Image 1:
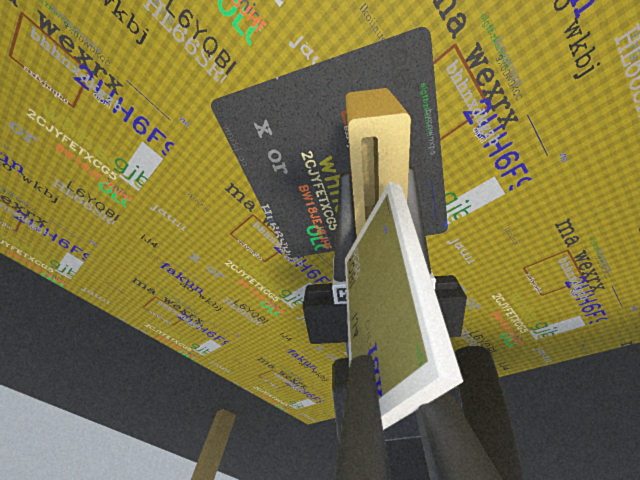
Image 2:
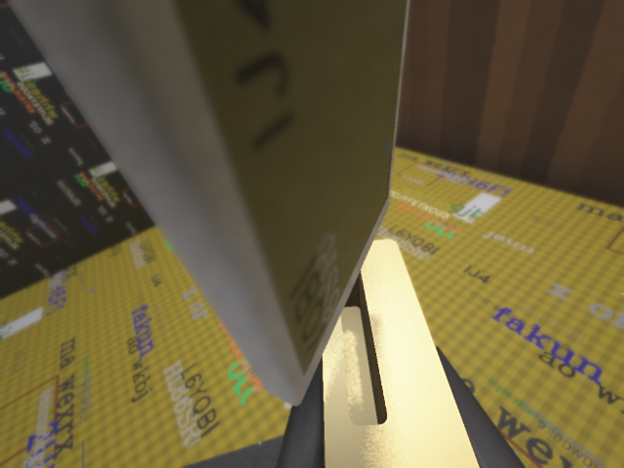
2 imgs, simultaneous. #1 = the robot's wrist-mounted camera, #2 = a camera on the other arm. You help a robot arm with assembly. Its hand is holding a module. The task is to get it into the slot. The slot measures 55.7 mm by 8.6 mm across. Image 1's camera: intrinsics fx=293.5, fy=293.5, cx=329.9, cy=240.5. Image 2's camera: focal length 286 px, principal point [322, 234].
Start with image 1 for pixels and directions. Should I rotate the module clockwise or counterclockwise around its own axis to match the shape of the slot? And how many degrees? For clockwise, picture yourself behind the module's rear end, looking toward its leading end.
26° counterclockwise
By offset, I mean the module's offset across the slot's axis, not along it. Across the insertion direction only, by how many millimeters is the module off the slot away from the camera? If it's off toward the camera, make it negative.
+7.7 mm
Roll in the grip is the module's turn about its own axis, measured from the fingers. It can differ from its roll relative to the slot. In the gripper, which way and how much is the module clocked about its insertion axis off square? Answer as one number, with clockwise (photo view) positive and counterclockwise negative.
26°
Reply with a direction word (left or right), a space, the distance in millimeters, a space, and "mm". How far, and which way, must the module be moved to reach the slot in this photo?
right 4.1 mm
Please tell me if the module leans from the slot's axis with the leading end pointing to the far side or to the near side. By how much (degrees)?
7° to the near side
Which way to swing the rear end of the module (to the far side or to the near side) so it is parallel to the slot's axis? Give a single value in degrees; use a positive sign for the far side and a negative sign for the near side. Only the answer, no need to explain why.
-7
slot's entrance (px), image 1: [371, 187]
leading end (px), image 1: [370, 226]
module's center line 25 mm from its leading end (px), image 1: [375, 263]
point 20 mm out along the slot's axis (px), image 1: [374, 204]
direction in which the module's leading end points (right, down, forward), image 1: [0.01, -0.68, 0.73]
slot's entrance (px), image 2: [355, 320]
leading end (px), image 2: [342, 274]
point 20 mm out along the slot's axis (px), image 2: [353, 272]
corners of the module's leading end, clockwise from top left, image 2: [367, 200], [389, 205], [298, 408], [264, 390]
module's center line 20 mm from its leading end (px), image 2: [338, 203]
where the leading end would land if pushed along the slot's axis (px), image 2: [347, 345]
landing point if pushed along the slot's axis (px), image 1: [366, 200]
